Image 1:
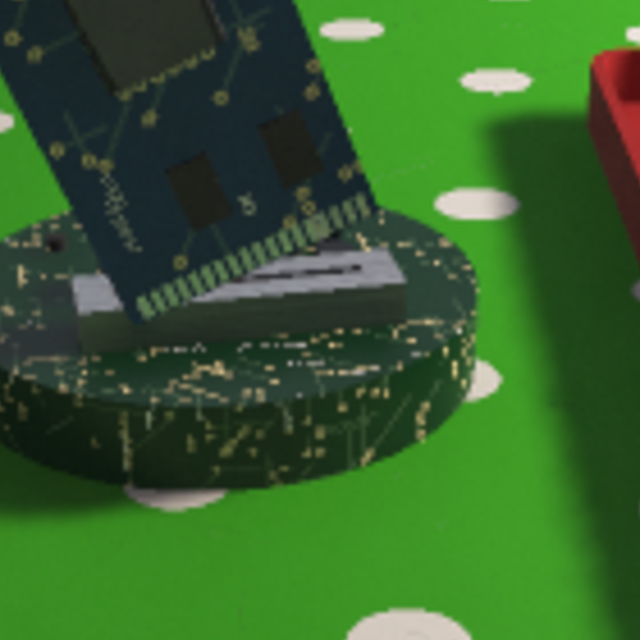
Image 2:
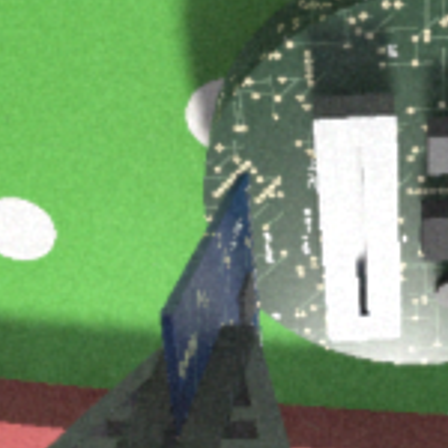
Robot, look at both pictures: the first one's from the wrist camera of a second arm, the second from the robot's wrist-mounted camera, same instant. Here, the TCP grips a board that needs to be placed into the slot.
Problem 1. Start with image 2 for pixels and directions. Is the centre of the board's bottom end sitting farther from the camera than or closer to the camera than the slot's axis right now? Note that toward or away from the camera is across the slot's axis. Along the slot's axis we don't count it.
Farther
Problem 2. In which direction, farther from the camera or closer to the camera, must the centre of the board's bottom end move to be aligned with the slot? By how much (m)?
Closer, 0.0013 m
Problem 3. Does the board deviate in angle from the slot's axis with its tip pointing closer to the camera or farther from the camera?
Farther
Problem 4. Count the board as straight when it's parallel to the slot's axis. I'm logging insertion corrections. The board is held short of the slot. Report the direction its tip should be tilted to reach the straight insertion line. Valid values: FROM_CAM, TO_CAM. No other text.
TO_CAM
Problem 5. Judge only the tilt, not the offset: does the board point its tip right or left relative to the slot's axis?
Right
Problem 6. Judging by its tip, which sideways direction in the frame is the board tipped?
Right
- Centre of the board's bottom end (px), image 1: (255, 267)
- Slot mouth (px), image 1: (237, 280)
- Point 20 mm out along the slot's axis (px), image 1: (233, 156)
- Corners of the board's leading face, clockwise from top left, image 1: (132, 322), (377, 208), (380, 212), (134, 327)
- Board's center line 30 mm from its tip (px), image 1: (171, 87)
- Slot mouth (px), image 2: (360, 238)
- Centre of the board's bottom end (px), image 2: (252, 282)
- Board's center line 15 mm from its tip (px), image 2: (240, 318)
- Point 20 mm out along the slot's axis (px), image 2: (365, 319)
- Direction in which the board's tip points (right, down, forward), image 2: [0.00, -0.32, 0.95]
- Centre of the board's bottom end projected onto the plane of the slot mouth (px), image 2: (254, 244)
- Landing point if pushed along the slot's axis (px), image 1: (256, 331)
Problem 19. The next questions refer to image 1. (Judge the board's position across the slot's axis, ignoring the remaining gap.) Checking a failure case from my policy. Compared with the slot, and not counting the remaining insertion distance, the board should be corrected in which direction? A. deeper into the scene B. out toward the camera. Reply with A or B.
A
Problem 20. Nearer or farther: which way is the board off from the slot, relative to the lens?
Nearer
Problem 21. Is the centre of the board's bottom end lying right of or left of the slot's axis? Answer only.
Right
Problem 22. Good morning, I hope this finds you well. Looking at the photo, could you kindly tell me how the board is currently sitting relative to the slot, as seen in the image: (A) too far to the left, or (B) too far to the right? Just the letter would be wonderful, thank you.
B
